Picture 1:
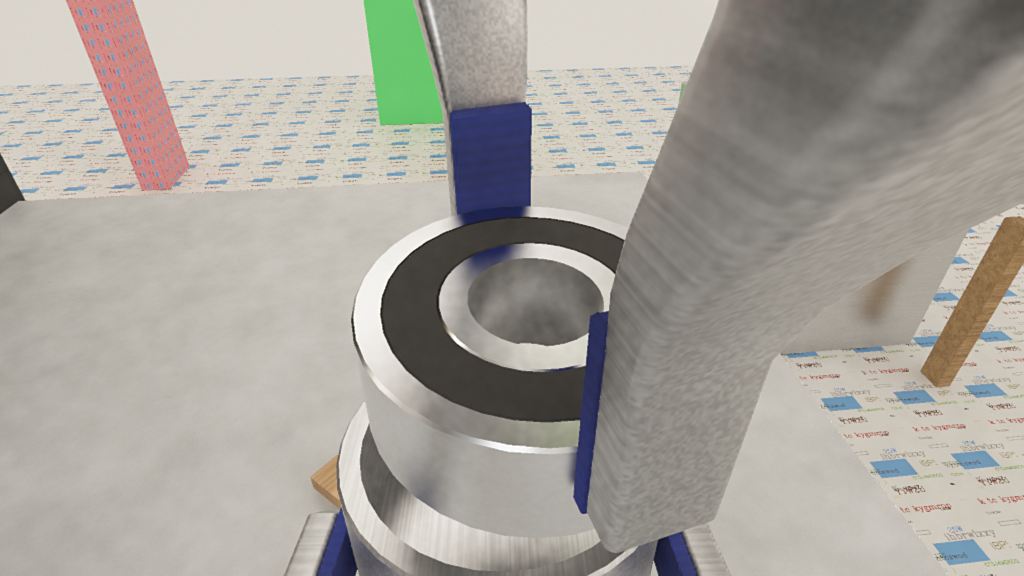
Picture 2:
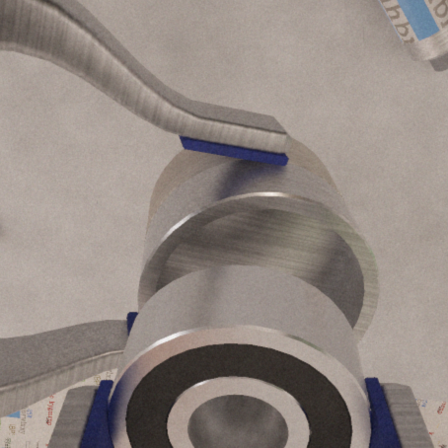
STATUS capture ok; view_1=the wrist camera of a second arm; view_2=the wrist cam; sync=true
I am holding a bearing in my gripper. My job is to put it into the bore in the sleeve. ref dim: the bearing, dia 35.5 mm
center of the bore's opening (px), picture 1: (503, 437)
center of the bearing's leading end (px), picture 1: (528, 385)
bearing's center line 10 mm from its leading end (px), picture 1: (533, 319)
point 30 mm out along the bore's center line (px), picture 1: (499, 227)
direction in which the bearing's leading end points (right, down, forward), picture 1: [-0.04, 0.78, 0.63]
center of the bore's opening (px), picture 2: (260, 302)
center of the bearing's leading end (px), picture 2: (241, 362)
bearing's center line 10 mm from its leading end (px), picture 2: (238, 414)
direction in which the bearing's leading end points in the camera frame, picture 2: [0.06, -0.40, 0.91]
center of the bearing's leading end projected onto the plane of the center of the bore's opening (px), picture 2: (235, 312)
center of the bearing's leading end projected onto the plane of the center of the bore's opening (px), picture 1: (527, 458)
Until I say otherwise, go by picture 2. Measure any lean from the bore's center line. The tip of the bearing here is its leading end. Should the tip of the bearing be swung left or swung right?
It should be swung left.
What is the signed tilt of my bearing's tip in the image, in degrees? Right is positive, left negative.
7°
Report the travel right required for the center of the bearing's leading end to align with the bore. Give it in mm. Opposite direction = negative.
4.5
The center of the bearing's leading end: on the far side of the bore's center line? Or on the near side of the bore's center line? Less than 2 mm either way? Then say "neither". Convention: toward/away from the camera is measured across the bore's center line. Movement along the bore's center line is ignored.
neither
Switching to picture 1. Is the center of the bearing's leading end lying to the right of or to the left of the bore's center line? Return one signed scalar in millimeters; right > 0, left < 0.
3.0
